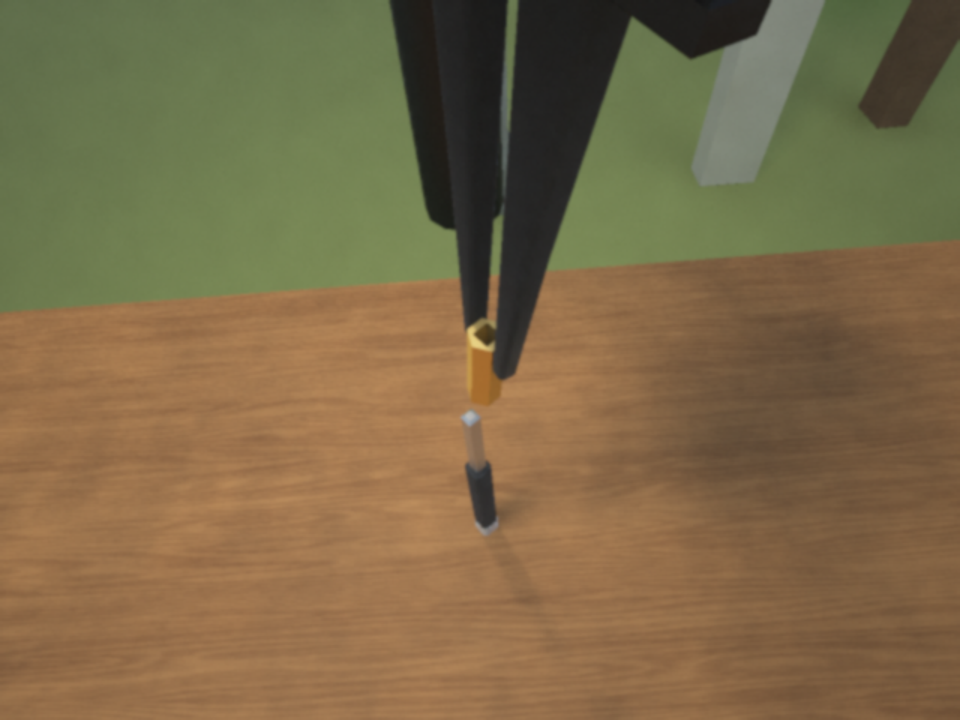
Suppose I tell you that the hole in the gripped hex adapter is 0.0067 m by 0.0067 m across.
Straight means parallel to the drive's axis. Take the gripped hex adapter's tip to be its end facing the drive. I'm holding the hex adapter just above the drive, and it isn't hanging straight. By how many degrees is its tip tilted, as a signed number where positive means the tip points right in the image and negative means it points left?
-4°

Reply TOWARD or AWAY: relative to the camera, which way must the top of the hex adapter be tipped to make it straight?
AWAY

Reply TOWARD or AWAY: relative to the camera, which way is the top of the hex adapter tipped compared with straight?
TOWARD

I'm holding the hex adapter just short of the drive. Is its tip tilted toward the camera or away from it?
Away from the camera.

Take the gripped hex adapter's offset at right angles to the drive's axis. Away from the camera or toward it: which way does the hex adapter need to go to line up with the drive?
away

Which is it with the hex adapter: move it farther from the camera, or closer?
Move it farther from the camera, 7 mm.

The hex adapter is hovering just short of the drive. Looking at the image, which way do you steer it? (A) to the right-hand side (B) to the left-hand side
B
